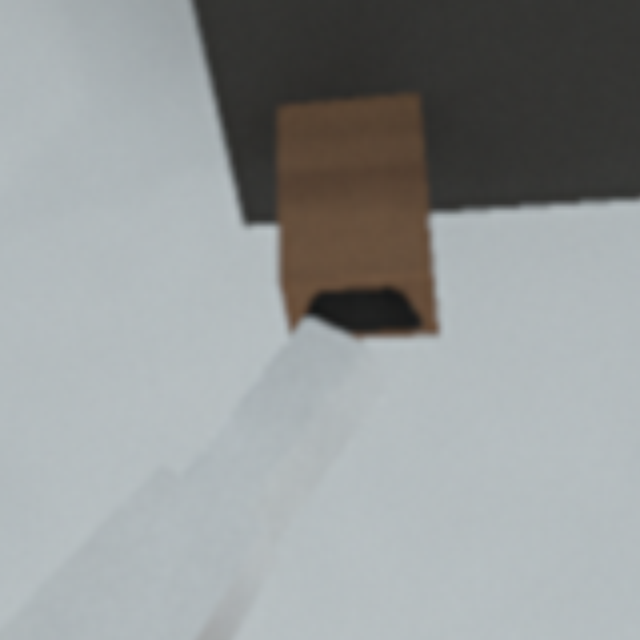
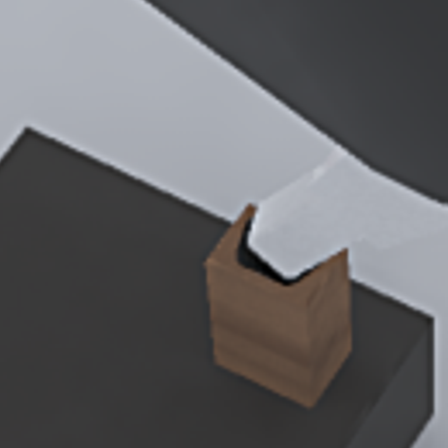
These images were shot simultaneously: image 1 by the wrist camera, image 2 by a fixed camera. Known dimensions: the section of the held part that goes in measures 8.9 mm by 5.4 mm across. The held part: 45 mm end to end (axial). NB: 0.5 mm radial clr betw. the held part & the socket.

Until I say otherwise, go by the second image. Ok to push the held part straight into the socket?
Not yet. Tilt the held part's back end 27° left and 20° away from the camera, pivoting on its tip. Shift the held part 2.3 mm away from the camera. Then guide it straight in.
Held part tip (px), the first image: (341, 347)
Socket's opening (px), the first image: (359, 311)
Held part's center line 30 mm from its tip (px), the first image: (130, 629)
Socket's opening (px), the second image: (277, 253)
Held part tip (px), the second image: (279, 244)
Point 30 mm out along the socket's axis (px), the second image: (266, 86)
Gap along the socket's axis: 5.0 mm
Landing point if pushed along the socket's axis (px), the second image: (280, 270)
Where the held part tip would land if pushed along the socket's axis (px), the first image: (339, 300)
